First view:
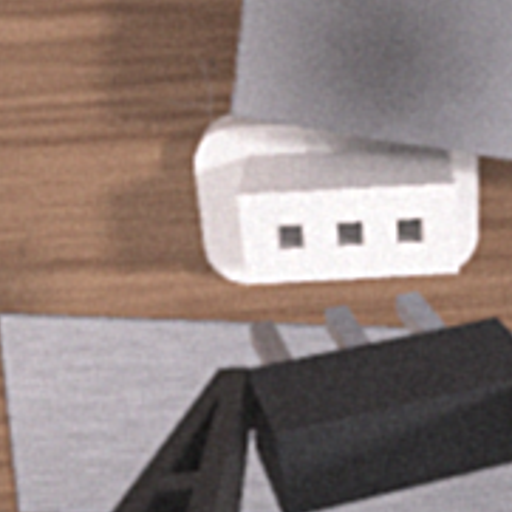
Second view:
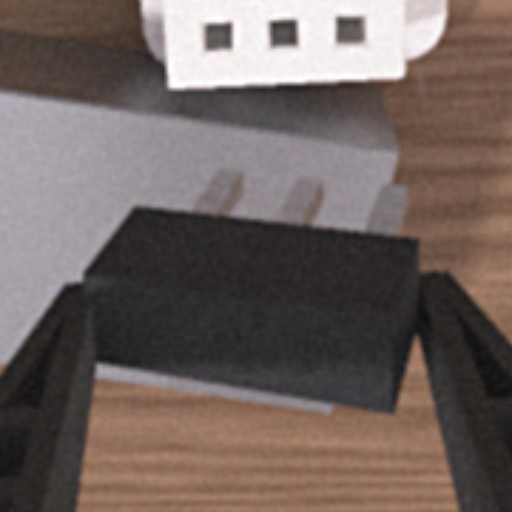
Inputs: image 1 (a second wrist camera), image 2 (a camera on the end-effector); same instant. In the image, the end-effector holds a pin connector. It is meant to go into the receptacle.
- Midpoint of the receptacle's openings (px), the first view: (349,235)
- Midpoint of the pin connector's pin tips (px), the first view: (335,317)
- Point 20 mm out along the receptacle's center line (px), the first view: (348,278)
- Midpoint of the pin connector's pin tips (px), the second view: (311,188)
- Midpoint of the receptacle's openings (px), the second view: (284,34)
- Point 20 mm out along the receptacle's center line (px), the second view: (290,75)
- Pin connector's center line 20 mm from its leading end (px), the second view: (275,258)
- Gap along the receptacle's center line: 48 mm
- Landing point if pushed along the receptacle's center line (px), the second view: (292,67)
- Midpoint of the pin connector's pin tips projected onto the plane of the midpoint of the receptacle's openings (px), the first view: (340,205)
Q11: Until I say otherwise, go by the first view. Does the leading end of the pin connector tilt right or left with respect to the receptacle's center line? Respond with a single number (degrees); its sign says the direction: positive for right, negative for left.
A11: -17
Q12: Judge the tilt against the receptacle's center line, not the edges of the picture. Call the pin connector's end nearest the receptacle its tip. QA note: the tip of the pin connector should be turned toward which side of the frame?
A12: Right
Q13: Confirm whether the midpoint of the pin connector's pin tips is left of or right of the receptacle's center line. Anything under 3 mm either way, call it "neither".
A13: neither
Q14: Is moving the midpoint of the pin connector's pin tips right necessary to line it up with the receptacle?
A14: Yes
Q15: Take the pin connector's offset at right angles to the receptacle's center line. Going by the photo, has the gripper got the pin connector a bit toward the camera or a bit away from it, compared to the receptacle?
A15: A bit toward the camera, 6 mm.
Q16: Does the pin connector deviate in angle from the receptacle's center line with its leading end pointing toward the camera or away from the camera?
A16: Away
